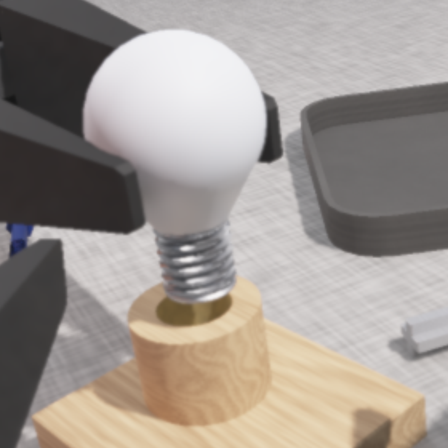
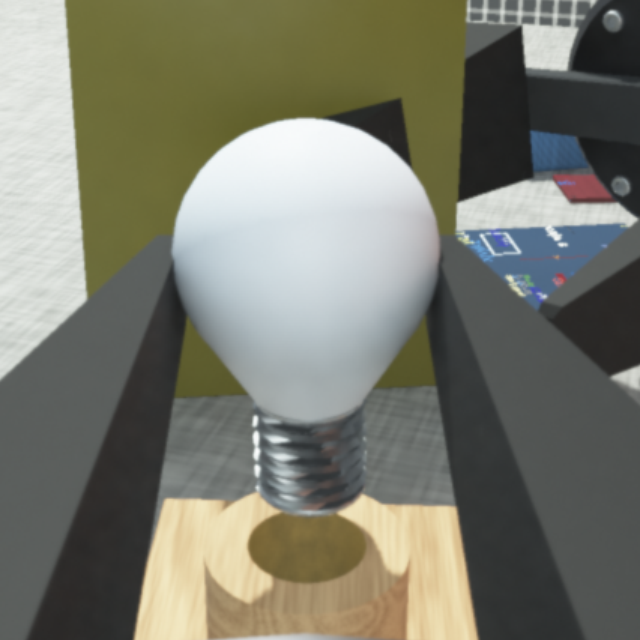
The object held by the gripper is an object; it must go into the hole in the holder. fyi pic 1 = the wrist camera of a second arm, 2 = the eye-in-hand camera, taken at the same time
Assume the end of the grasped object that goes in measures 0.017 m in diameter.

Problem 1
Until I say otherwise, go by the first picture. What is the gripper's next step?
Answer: Shift the object 0.0022 m left and 0.0041 m away from the camera. Then guide it straight in.
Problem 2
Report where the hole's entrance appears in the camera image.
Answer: [194, 305]
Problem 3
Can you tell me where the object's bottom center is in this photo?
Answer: [200, 286]
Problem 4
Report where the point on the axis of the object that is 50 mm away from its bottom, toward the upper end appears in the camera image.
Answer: [167, 69]
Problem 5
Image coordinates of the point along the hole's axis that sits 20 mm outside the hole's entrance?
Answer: [180, 228]
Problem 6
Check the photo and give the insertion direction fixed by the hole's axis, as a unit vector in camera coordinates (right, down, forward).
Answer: [0.11, 0.89, 0.43]
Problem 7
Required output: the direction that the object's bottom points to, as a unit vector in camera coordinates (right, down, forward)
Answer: [0.10, 0.90, 0.41]
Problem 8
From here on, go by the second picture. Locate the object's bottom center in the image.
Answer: [311, 486]
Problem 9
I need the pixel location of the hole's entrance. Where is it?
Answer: [306, 544]
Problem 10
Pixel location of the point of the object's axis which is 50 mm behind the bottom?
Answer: [304, 177]
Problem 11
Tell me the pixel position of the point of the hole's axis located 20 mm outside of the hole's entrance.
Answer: [306, 429]
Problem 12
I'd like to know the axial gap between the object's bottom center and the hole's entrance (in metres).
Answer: 0.0071 m
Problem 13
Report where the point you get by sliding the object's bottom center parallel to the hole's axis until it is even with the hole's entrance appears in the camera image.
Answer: [311, 525]
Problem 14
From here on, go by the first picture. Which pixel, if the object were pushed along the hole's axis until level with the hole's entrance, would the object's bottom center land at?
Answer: [205, 313]
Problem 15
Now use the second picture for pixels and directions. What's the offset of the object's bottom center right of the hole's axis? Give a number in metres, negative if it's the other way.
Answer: 0.0007
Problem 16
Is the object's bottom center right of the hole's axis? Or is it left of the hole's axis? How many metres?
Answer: Right, 0.0007 m
